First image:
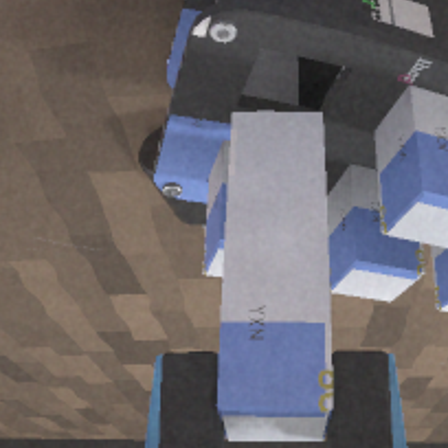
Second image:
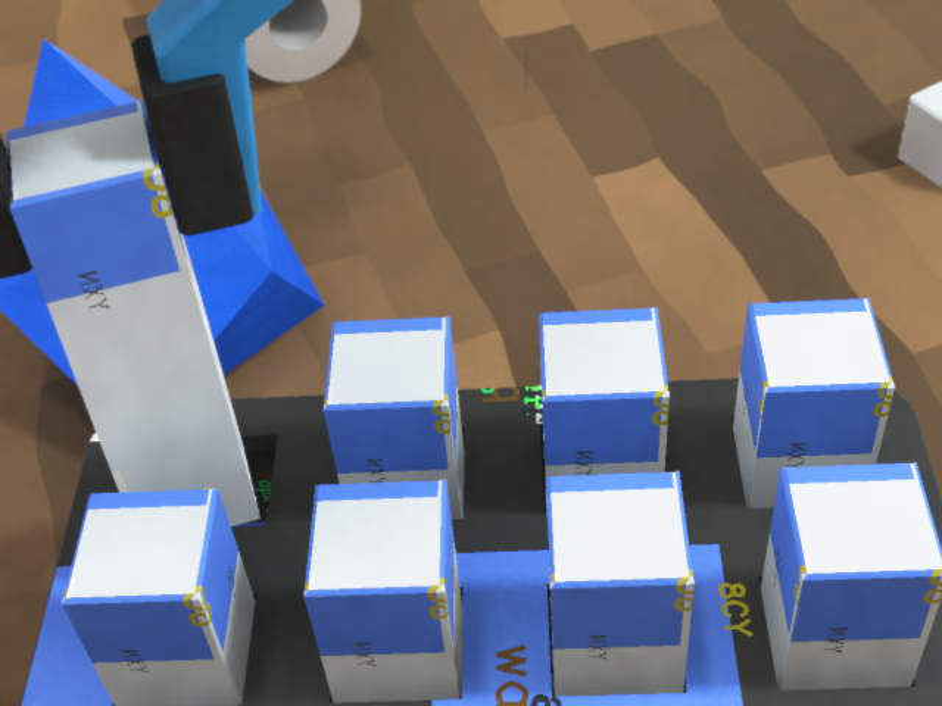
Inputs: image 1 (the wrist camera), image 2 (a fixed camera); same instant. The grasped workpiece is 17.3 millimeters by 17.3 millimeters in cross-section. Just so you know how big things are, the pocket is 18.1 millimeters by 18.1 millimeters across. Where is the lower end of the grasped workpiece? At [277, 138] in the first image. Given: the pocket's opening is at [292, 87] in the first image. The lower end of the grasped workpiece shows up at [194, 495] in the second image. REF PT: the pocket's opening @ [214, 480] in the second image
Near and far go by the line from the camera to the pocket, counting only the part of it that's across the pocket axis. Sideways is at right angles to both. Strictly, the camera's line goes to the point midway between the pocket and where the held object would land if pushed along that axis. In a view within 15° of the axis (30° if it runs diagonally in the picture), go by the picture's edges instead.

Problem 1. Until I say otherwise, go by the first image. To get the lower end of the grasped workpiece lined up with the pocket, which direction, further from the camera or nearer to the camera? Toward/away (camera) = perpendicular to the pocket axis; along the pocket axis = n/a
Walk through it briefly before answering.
The first image: tip at [277, 138], pocket at [292, 87]
The second image: tip at [194, 495], pocket at [214, 480]
Let g be the gap along the axis, d the offset away from the first image's camera, and s the offset to the right in the first image
s ≈ -2.9 mm
In the first image it looks 10.7 mm out along the axis: 0.74 g + 0.67 d + 0.01 s = 10.7
In the second image it looks -1.1 mm out along the axis: 0.65 g - 0.76 d - 0.05 s = -1.1
Solving: g = 7.3 mm, d = 7.9 mm
So: Nearer
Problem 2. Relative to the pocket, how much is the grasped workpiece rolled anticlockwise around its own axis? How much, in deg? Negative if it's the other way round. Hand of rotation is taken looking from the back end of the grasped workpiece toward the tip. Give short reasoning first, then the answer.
Across its tip, its midline runs from [237, 138] to [317, 139]
Matched to the pocket, that would run from [238, 131] to [315, 146]
So it's rolled about 17° anticlockwise
So: 17
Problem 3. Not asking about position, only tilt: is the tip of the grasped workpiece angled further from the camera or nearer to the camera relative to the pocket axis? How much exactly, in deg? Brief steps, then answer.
If it were straight, the grasped workpiece would be seen about 52° from end-on
It's seen about 47° from end-on
Its back end leans 52 - 47 = 5° nearer to the camera, so its tip points further from the camera
So: 5° further
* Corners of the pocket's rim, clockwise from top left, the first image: [260, 48], [352, 69], [319, 122], [236, 106]
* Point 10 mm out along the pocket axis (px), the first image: [292, 125]
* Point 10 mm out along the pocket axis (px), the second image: [201, 440]
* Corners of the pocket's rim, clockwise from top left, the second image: [167, 438], [277, 434], [265, 525], [148, 529]
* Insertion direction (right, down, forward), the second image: [0.07, 0.69, 0.72]
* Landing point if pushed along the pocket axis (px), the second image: [204, 524]
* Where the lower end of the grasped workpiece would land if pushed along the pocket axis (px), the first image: [277, 112]
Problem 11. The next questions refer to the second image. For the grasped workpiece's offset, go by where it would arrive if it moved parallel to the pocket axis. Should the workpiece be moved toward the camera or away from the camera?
away from the camera
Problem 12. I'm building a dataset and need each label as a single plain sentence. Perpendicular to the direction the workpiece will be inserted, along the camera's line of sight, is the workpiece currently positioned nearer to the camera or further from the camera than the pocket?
It is positioned nearer to the camera.
